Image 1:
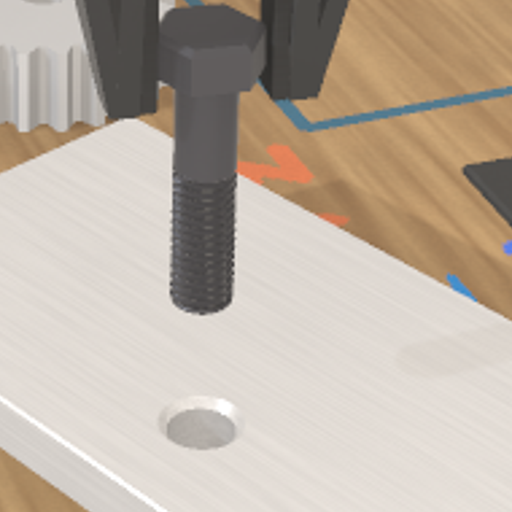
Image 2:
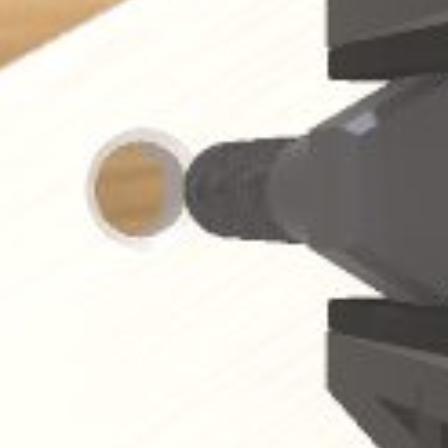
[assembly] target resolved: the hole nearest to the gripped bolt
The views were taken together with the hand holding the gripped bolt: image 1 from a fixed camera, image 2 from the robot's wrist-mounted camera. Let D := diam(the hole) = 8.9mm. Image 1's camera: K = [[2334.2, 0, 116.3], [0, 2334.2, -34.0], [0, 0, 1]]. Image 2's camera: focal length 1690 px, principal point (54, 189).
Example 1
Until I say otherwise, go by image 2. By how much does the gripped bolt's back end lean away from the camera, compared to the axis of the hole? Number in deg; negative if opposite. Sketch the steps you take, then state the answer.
Tip at (227, 189)
30 mm back along its center line: (386, 190)
If it were straight, that would be at (386, 190)
The difference has a component of 0.0 px toward the camera
At about 14.58 px/mm, that's 0.0 / 14.58 = 0.0 mm
Its back end leans asin(0.0 / 30) = 0° that way
So: 0
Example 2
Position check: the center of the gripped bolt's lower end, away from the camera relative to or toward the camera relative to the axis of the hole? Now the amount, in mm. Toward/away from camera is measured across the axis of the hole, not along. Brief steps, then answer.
Image 2: tip at (227, 189), hole at (145, 189)
Image 1: tip at (201, 298), hole at (201, 422)
Let g be the gap along the axis, d the offset away from image 2's camera, and s the offset downward in image 2
s ≈ 0.0 mm
In image 2 it looks 6.7 mm out along the axis: 0.29 g + 0.96 d = 6.7
In image 1 it looks 15.1 mm out along the axis: 0.8 g + 0.58 d + 0.16 s = 15.1
Solving: g = 17.7 mm, d = 1.6 mm
So: away, 1.6 mm
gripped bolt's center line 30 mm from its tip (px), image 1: (207, 85)
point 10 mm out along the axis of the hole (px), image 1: (203, 357)
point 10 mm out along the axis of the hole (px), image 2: (179, 189)
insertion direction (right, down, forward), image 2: [-0.24, 0.00, 0.97]
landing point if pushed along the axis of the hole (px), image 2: (162, 189)
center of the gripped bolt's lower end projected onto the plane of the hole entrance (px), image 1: (198, 414)
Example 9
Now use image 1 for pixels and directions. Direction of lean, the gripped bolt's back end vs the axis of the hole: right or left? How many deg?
0 degrees
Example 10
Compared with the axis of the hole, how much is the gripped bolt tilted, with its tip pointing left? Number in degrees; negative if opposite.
0
